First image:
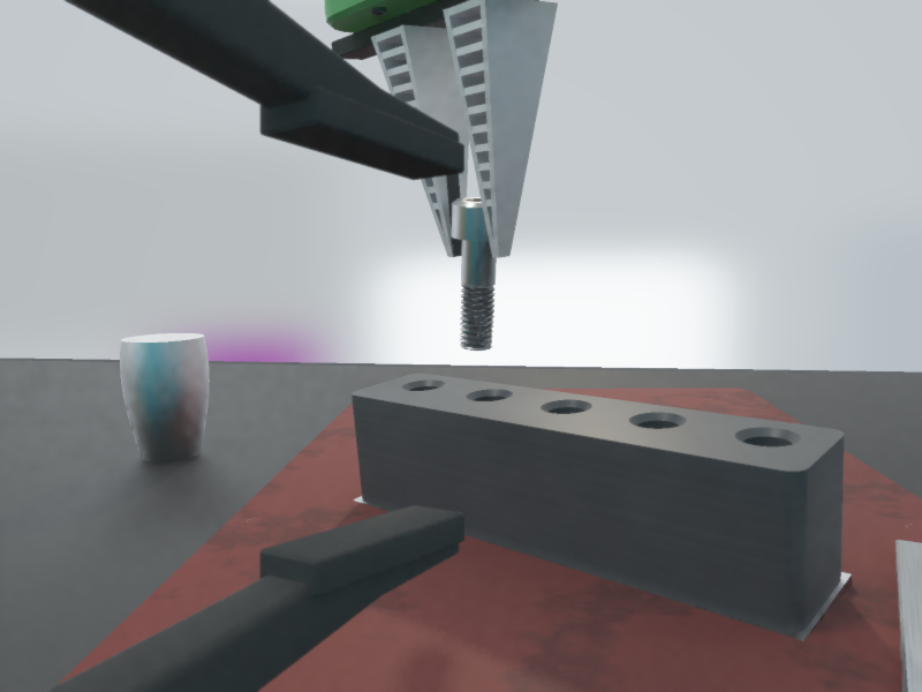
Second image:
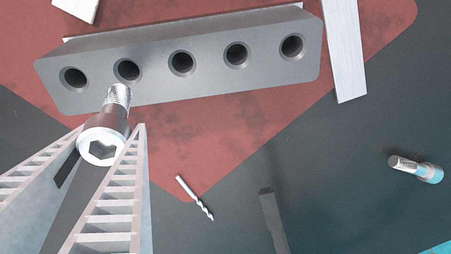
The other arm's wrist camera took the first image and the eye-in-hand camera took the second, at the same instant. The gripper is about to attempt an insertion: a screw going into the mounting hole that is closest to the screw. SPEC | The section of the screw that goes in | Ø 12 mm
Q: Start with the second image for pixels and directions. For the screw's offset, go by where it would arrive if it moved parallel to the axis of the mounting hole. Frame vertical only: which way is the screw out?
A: Toward the bottom
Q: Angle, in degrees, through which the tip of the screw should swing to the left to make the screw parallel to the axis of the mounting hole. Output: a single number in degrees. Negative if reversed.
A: -8
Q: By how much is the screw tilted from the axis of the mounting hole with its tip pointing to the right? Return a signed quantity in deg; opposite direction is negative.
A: -8
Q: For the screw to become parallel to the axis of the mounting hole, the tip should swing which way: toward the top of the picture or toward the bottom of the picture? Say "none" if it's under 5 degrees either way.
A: none
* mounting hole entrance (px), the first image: (489, 395)
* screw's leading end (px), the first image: (476, 346)
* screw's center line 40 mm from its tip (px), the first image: (479, 229)
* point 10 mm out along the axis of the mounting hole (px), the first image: (487, 367)
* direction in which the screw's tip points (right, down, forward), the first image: [-0.02, 0.96, 0.30]
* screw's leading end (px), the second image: (120, 93)
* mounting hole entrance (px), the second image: (127, 71)
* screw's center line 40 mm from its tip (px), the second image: (107, 135)
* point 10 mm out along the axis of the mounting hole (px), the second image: (123, 78)
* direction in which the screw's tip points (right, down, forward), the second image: [-0.19, -0.55, 0.81]
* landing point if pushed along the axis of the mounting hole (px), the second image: (129, 79)
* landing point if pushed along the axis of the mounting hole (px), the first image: (480, 398)
